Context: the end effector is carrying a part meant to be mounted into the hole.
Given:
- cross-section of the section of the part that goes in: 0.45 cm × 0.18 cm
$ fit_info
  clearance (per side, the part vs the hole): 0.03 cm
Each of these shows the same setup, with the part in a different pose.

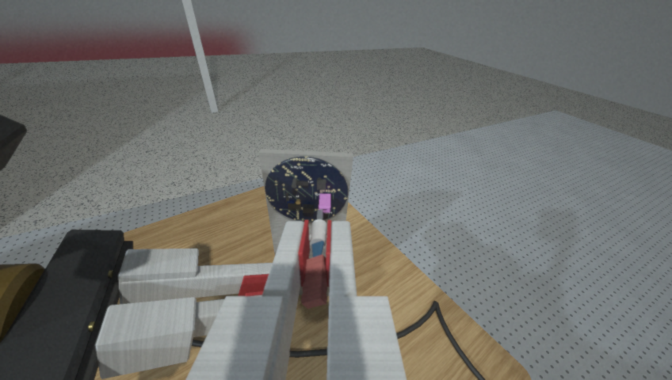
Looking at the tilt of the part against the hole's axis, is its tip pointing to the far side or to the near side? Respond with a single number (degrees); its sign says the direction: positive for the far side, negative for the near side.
0.0

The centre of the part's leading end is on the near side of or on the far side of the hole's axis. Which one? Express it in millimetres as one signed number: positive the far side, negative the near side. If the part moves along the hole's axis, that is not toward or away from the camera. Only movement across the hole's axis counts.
0.3

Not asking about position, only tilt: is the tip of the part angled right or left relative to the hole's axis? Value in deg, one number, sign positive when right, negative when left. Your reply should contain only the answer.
0.0

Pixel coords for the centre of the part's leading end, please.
(320, 210)

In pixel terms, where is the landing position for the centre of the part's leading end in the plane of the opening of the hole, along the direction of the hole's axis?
(320, 210)

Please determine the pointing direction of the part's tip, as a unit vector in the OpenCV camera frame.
[0.00, -0.63, 0.78]

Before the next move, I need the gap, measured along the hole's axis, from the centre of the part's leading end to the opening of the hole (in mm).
0.2

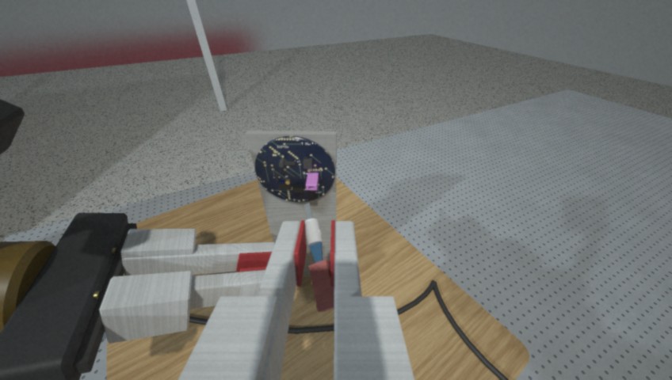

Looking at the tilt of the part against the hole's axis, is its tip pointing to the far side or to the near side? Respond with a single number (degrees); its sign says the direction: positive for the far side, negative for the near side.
-14.6

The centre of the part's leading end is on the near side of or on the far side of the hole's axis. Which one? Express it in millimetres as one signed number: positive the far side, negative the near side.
1.0

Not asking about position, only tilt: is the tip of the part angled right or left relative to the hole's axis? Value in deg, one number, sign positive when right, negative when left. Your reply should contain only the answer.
-17.4

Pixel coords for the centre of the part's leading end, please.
(306, 204)

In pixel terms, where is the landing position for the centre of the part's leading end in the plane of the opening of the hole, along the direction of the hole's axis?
(309, 188)

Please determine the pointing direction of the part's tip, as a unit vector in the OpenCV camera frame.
[-0.24, -0.82, 0.52]

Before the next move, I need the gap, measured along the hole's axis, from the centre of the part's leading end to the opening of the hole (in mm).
17.2

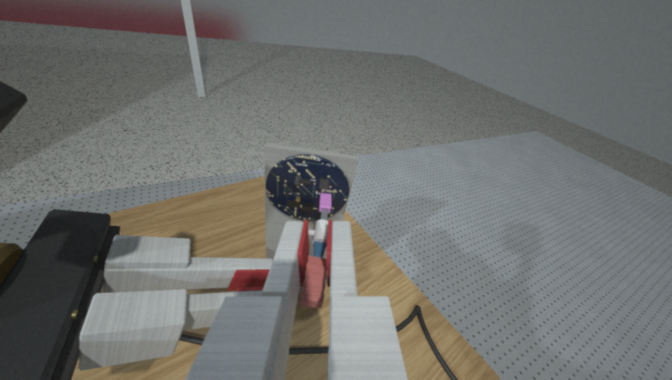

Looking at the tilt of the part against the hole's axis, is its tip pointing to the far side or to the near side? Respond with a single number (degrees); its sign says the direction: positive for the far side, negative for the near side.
-0.8

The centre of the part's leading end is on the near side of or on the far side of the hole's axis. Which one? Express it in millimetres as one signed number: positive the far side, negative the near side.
-0.1

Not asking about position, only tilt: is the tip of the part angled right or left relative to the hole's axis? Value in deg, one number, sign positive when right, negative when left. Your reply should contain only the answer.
3.8

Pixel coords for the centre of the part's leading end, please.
(325, 210)

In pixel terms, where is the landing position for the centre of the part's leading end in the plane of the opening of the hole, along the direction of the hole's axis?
(325, 209)

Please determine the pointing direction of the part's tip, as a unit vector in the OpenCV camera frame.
[0.07, -0.64, 0.77]

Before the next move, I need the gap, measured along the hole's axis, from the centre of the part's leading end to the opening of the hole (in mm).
0.3

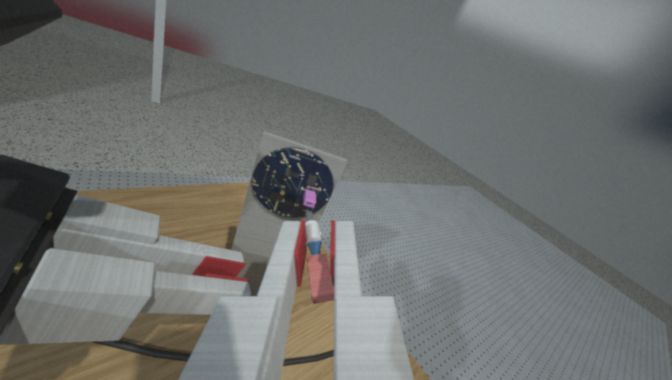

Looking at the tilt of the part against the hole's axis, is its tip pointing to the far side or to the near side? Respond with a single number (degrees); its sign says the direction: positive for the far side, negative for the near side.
-2.5

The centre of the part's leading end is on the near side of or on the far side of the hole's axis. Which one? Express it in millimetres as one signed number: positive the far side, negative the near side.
1.2

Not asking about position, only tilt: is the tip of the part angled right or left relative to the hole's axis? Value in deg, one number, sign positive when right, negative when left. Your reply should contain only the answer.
-6.4

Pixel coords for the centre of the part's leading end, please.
(309, 212)

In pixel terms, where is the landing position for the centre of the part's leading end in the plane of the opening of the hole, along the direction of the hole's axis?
(309, 205)

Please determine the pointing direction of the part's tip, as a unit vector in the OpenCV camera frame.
[-0.19, -0.56, 0.81]

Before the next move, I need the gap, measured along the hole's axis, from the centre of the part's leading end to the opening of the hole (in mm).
9.4
